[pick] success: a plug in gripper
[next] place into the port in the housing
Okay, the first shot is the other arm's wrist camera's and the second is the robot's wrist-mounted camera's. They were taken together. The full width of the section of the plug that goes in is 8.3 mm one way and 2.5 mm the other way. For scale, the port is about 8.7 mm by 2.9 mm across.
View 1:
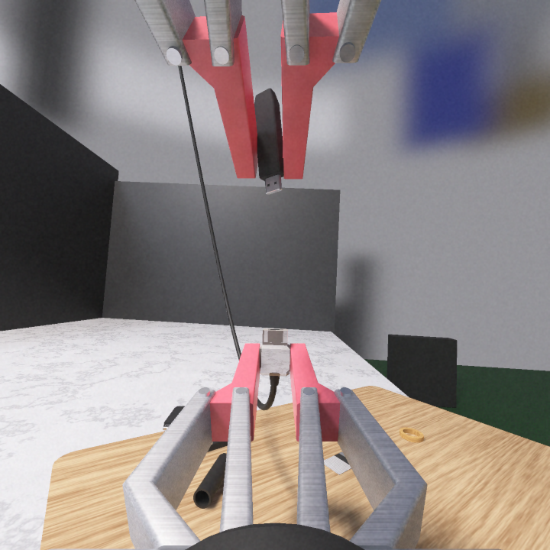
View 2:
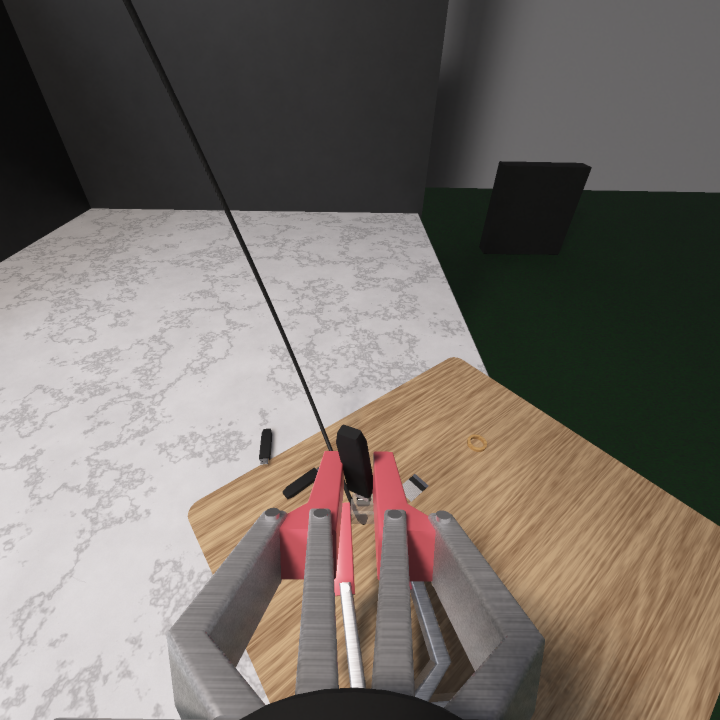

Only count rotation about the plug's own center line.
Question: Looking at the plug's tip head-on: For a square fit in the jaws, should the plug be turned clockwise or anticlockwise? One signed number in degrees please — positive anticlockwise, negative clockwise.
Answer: -27
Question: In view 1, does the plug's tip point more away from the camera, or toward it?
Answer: Toward
